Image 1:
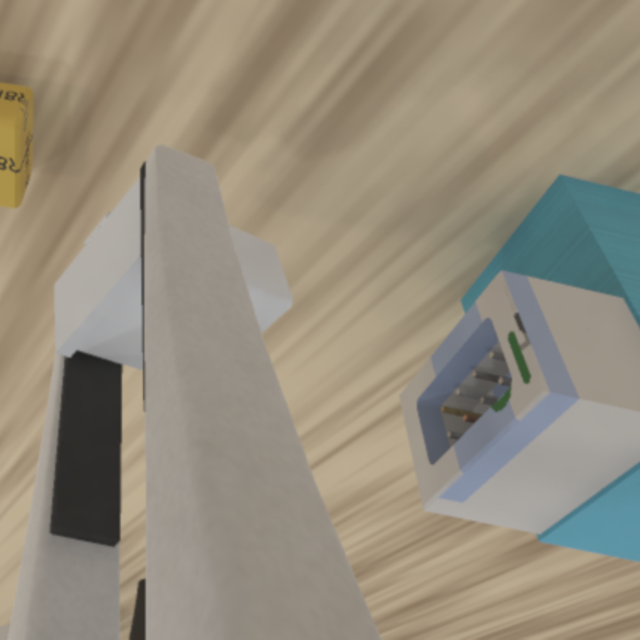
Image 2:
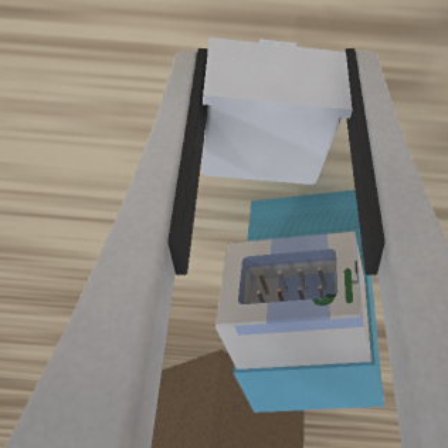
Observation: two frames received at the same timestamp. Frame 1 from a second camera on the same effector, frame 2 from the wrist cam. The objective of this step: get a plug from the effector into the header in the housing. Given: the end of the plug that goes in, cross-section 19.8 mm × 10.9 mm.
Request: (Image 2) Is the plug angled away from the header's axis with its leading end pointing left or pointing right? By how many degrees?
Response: left, 17°
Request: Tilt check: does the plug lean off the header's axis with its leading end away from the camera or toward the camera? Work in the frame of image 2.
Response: away
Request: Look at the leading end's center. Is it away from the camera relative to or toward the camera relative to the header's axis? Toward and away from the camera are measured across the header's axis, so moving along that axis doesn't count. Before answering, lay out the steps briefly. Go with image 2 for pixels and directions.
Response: Image 2: leading end at (260, 154), header at (287, 276)
Image 1: leading end at (235, 318), header at (459, 393)
Let g be the gap along the axis, d the offset away from image 2's camera, and s the offset to the right in image 2
s ≈ 2.2 mm
In image 2 it looks 20.6 mm out along the axis: 0.58 g + 0.82 d - 0.01 s = 20.6
In image 1 it looks 27.8 mm out along the axis: 0.87 g + 0.43 d - 0.26 s = 27.8
Solving: g = 31.0 mm, d = 3.2 mm
=> away
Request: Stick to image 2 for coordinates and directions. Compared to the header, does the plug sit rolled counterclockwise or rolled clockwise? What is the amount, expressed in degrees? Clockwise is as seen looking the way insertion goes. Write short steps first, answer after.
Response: Across its leading end, its midline runs from (203, 149) to (315, 158)
Matched to the header, that would run from (203, 147) to (315, 160)
So it's rolled about 2° counterclockwise
=> counterclockwise, 2°
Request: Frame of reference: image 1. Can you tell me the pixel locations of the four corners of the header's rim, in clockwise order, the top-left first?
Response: (489, 313), (514, 383), (430, 468), (415, 401)
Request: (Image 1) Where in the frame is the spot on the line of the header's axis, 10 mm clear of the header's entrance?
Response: (387, 378)
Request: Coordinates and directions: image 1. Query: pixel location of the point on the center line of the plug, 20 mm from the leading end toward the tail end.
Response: (107, 269)
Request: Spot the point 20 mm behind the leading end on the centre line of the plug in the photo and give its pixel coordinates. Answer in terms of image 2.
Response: (277, 78)
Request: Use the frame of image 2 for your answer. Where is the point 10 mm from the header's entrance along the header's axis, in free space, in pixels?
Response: (277, 246)
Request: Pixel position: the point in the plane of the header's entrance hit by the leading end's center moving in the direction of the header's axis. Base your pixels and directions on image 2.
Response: (294, 260)
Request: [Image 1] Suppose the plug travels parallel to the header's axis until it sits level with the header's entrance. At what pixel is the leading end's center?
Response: (457, 366)
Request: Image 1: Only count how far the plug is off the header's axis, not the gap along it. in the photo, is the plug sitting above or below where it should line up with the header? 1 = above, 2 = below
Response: 1
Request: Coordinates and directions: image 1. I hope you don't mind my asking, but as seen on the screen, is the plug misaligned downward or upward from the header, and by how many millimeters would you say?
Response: Upward, 3.5 mm
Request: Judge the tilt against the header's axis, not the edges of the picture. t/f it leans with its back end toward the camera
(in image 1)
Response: true
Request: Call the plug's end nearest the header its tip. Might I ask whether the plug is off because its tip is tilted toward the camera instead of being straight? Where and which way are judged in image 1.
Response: No
